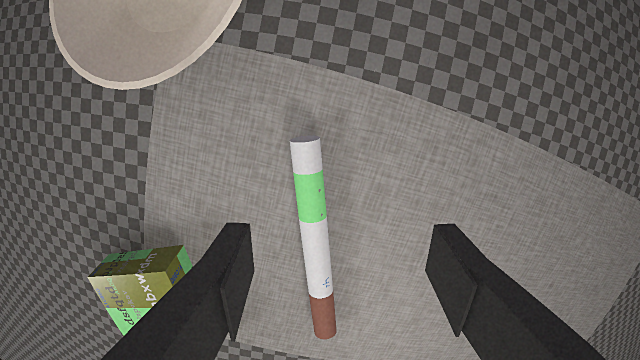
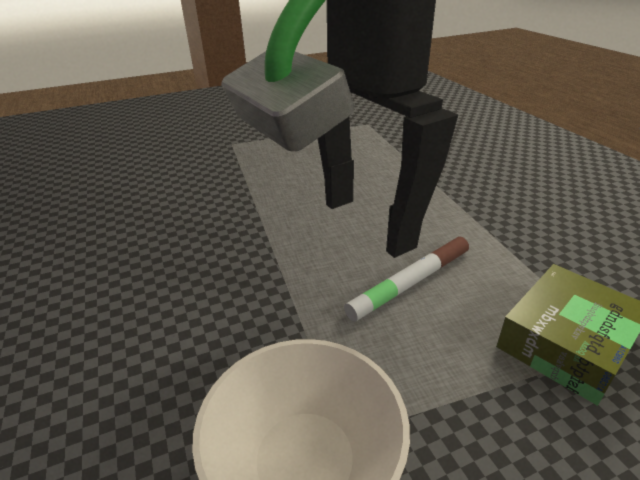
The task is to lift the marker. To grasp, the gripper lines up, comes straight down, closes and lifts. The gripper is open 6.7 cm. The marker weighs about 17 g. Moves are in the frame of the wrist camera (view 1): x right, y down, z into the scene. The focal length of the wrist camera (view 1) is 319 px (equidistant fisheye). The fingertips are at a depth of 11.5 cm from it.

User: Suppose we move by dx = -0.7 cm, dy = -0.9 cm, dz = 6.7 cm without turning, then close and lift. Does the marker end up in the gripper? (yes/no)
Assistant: yes
